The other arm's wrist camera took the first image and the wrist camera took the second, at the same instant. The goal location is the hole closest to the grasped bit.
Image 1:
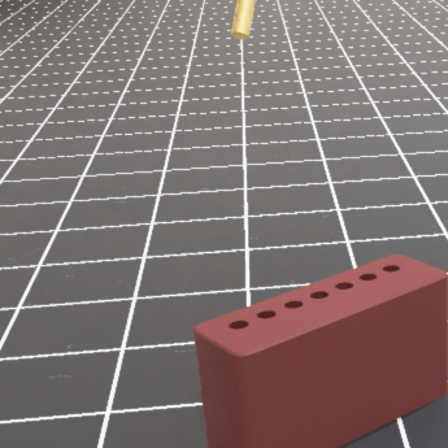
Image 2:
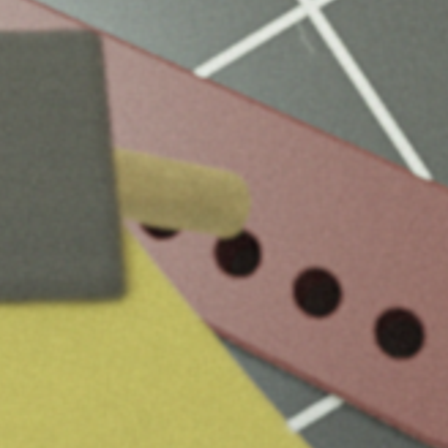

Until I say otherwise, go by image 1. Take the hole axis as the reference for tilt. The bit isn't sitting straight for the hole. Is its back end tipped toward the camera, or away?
Away
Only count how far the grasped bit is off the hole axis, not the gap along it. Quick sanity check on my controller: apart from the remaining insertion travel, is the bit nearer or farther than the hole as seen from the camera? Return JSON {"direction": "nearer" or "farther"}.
{"direction": "farther"}
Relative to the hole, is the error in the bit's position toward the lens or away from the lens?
Away from the lens
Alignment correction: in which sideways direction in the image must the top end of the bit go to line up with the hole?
Left
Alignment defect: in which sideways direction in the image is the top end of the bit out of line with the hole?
Right
